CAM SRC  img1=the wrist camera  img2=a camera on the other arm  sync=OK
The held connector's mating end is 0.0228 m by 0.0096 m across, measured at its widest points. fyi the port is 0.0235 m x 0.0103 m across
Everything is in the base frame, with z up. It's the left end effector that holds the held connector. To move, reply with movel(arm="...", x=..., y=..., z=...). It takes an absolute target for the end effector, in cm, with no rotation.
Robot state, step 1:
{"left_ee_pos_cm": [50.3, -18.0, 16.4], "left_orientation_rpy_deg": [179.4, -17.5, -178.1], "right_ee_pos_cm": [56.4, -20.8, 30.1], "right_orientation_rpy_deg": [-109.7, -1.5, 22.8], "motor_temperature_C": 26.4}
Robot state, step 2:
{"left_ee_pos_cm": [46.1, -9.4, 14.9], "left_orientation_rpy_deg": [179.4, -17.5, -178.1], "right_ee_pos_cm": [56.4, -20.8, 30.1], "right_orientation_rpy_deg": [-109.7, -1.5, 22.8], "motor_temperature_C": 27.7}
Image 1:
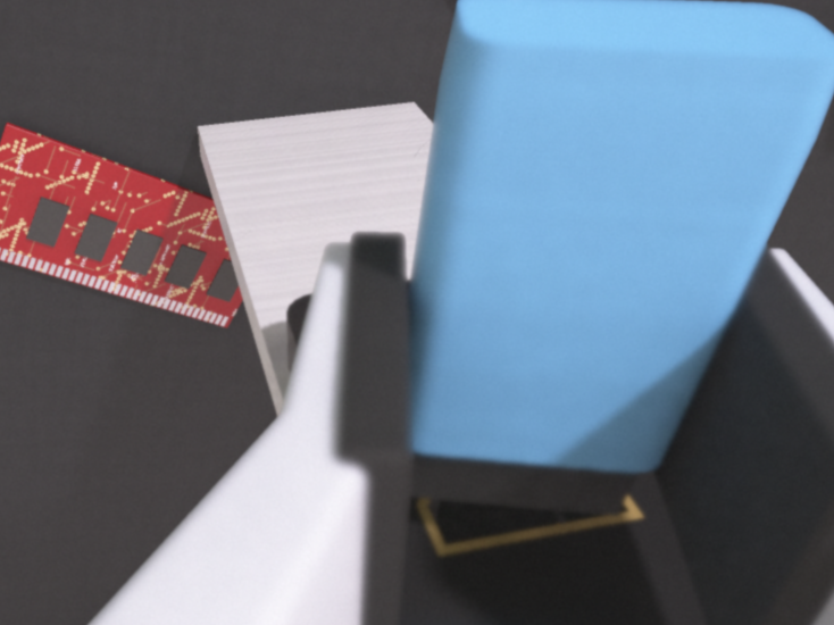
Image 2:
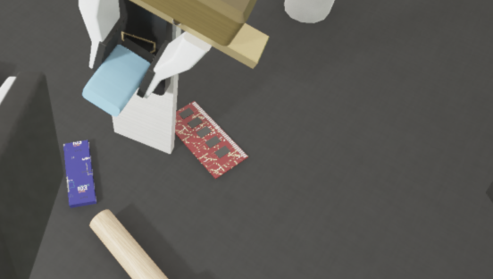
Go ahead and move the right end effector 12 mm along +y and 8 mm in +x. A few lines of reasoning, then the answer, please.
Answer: Now at [56.4, -20.8, 30.1]
Move by [0.8, 1.2, 0.0]
x: 56.4 + 0.8 = 57.2
y: -20.8 + 1.2 = -19.6
z: 30.1 + 0.0 = 30.1
=> movel(arm="right", x=57.2, y=-19.6, z=30.1)
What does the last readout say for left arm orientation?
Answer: [179.4, -17.5, -178.1]
